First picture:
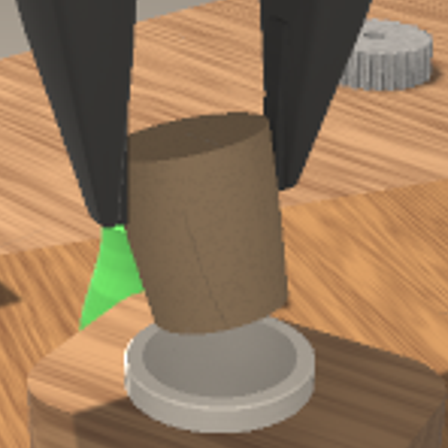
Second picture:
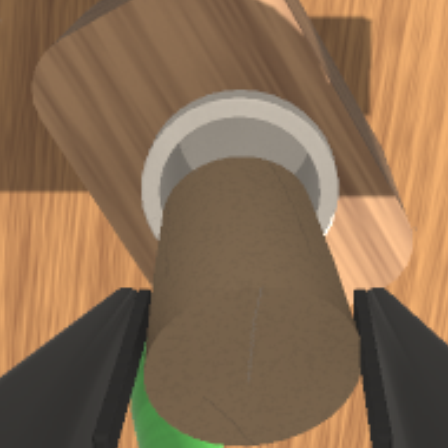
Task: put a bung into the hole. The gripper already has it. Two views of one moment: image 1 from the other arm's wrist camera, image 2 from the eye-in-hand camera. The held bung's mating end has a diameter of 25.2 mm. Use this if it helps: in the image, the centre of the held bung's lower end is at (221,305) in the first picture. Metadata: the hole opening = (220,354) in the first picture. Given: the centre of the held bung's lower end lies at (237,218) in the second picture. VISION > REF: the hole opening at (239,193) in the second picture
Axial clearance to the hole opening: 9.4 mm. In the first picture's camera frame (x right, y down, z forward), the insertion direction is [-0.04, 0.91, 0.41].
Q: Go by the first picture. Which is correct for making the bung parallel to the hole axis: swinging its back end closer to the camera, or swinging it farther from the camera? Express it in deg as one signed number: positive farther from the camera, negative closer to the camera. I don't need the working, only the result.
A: -8

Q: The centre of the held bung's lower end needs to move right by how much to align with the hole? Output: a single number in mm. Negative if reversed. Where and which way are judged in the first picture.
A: 0.0

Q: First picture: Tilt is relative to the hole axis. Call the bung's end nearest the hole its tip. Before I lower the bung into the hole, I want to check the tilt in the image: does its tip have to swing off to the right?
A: No

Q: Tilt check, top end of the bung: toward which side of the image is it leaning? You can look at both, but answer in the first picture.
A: Left
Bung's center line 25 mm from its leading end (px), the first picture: (191,161)
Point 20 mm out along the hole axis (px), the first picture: (222,248)
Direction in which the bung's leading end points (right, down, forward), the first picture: [0.18, 0.94, 0.28]
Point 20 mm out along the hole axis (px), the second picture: (235,251)
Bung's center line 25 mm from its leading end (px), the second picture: (251,344)
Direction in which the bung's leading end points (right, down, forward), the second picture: [-0.12, -0.46, 0.88]
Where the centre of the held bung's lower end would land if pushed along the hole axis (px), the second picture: (239,193)
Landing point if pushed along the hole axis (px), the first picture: (220,354)

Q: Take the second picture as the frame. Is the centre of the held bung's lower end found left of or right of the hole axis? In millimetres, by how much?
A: 0.0 mm
